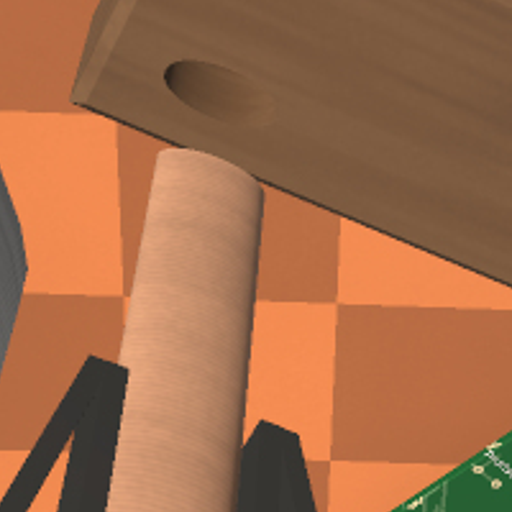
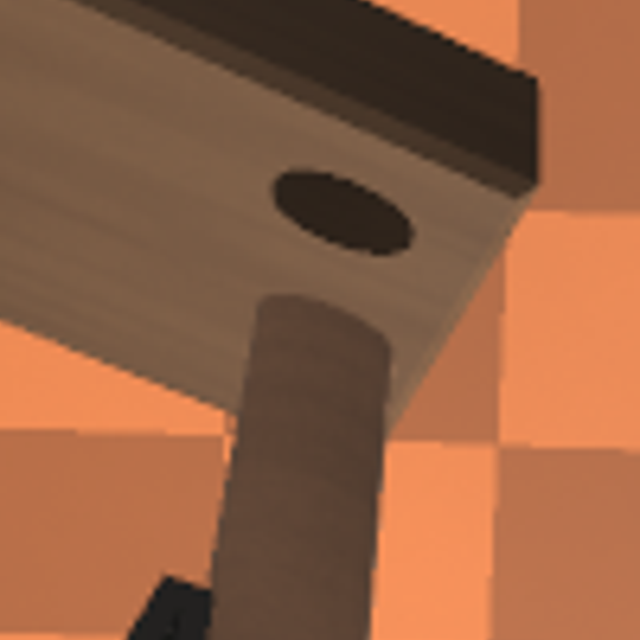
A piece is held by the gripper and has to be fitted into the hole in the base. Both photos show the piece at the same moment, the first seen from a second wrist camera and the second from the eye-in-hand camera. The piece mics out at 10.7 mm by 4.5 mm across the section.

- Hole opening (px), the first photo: x=221, y=94
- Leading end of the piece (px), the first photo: x=211, y=177
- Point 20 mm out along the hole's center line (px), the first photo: x=205, y=209
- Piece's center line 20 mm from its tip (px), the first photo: x=192, y=312
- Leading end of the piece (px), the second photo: x=325, y=330
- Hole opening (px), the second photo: x=342, y=213
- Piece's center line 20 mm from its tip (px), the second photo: x=303, y=502
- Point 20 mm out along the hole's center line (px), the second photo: x=324, y=357
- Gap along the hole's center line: 15.7 mm
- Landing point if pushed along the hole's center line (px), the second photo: x=340, y=219
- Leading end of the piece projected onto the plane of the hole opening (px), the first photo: x=223, y=88
